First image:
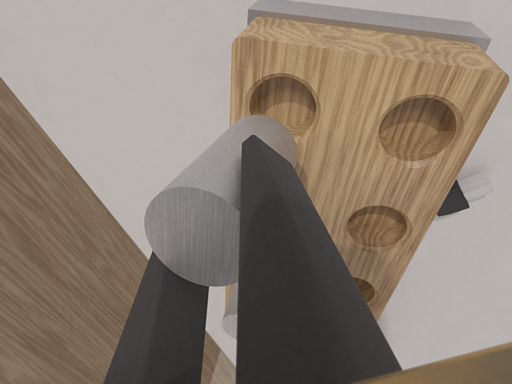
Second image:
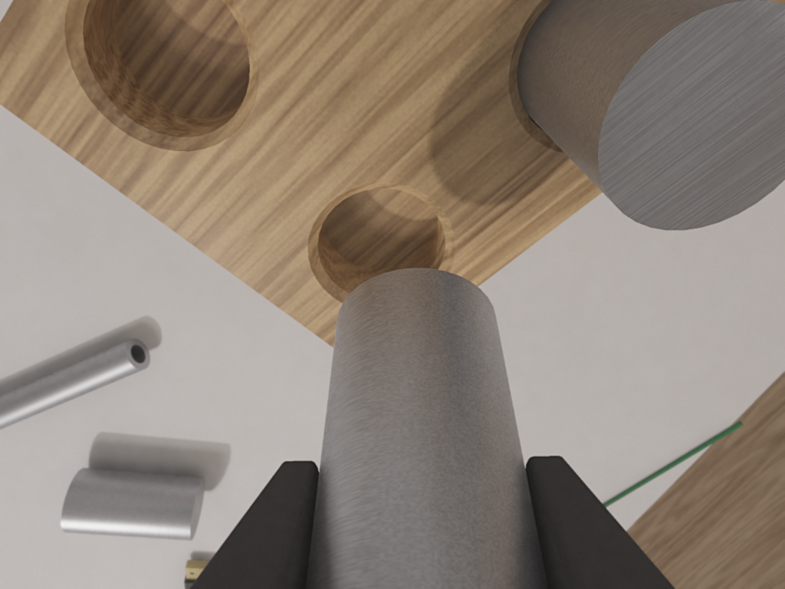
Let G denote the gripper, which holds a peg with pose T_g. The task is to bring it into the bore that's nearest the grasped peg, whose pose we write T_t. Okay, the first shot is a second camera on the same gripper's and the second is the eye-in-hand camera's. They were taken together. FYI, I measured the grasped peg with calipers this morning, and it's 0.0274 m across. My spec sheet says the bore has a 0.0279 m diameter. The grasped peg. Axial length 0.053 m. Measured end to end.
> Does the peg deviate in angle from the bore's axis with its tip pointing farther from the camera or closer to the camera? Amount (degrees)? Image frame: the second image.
Closer, 9°
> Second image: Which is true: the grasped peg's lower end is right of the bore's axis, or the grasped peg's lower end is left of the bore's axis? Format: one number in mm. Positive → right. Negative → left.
+4.9
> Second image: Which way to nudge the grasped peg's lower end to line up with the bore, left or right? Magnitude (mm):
Left, 4.9 mm
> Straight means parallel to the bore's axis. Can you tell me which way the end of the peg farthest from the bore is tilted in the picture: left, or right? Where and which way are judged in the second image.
Left
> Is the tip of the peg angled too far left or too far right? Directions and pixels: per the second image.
Too far right
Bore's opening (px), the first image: [281, 111]
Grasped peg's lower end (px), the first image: [259, 152]
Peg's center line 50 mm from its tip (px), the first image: [204, 232]
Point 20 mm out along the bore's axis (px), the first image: [273, 135]
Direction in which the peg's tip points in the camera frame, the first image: [0.28, -0.47, 0.84]
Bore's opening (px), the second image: [382, 252]
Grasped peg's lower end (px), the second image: [416, 328]
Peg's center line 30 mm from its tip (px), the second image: [422, 496]
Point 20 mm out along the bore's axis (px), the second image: [386, 306]
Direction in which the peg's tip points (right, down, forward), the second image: [0.01, -0.68, 0.73]
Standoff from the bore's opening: 27.0 mm
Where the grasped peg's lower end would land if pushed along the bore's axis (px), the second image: [404, 251]
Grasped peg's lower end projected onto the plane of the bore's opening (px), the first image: [272, 118]
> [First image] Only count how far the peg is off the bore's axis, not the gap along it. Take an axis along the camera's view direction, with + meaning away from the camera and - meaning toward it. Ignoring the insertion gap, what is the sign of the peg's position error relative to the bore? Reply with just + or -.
+
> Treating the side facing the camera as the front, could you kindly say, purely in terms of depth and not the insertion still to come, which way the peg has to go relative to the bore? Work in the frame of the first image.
Toward the front
